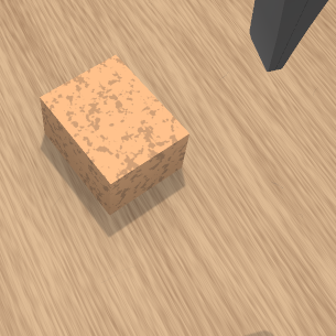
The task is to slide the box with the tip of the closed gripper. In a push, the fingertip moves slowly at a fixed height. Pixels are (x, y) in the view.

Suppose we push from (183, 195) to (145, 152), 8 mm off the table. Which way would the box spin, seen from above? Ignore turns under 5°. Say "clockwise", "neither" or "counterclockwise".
counterclockwise
